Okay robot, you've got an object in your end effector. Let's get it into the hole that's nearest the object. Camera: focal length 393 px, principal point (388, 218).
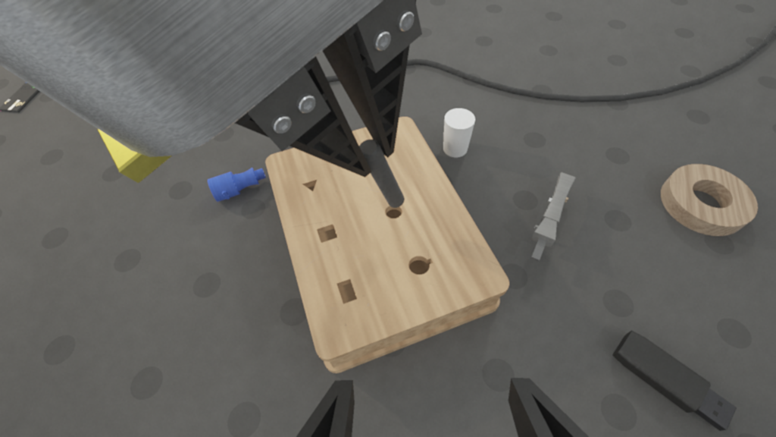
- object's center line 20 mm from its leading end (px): (386, 181)
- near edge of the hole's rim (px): (393, 218)
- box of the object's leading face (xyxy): [389, 194, 403, 206]
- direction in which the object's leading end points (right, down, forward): [0.25, 0.39, 0.89]
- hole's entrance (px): (393, 211)

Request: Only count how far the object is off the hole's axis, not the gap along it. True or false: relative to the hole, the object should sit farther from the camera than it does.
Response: True

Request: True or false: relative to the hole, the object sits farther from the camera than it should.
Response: False
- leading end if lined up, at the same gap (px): (392, 192)
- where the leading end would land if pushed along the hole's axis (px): (396, 219)
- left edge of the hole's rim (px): (385, 211)

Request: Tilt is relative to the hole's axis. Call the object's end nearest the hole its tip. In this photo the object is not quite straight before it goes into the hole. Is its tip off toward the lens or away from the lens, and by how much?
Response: Away from the lens, 10°

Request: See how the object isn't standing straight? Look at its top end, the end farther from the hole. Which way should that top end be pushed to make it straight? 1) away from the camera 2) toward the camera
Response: 1
